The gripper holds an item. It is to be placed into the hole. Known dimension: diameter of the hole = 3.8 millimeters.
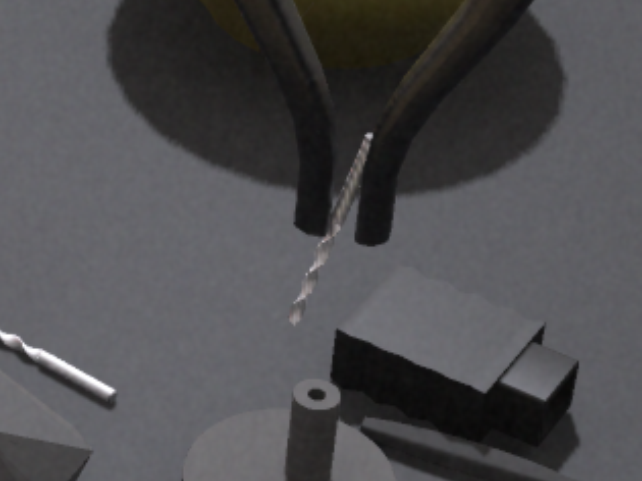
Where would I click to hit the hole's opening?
(316, 394)

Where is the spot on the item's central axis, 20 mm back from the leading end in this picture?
(325, 246)

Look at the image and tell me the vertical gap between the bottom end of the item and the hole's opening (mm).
19.2

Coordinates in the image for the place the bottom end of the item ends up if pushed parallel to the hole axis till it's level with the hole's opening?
(284, 389)

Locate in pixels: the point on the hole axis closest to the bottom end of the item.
(325, 324)

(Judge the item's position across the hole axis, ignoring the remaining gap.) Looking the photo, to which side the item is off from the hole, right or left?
Left

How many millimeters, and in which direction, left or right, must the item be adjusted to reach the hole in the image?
6.9 mm, right

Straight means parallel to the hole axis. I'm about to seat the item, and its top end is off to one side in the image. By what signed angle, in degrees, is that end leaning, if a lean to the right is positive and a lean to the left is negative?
14.7°

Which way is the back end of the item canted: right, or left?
It's canted right.

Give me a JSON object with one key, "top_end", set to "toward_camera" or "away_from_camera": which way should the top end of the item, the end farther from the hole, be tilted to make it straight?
{"top_end": "toward_camera"}

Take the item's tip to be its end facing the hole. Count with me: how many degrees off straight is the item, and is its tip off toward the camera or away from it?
4.2 degrees, toward the camera.
